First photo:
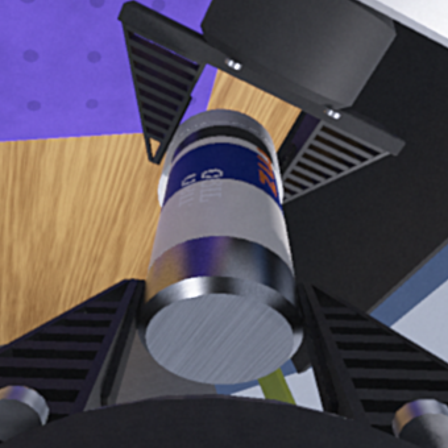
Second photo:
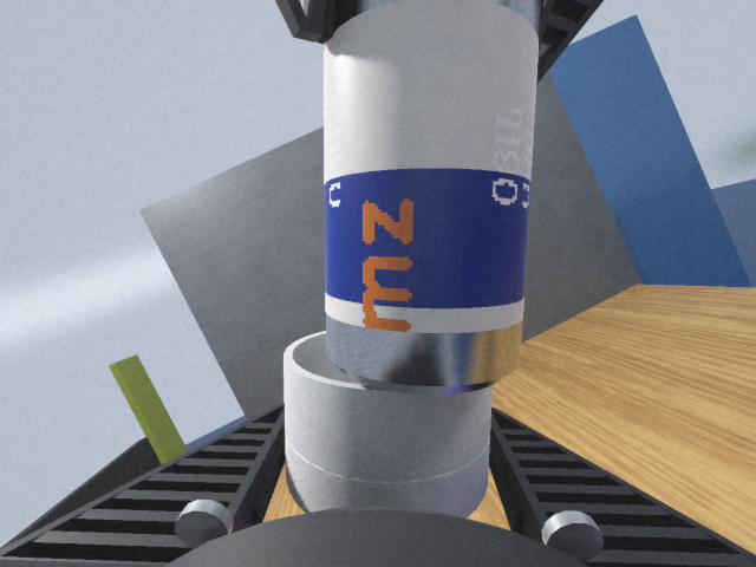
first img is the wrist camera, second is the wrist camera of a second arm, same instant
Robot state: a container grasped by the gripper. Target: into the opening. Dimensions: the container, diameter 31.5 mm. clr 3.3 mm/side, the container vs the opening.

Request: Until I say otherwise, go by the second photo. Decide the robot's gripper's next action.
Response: Shift the container 6 mm left and 12 mm away from the camera. Then push it straight in.
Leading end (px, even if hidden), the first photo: (222, 166)
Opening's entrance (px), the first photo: (220, 196)
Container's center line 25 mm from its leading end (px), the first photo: (221, 220)
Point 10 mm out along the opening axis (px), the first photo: (219, 216)
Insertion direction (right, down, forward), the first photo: [0.03, -0.51, 0.86]
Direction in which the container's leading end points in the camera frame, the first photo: [0.03, -0.51, 0.86]
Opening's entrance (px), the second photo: (387, 349)
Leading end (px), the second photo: (420, 360)
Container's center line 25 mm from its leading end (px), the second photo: (423, 211)
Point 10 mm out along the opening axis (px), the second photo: (388, 300)
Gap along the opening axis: 2 mm
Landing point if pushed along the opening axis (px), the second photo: (419, 370)
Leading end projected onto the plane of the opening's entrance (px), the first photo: (222, 163)
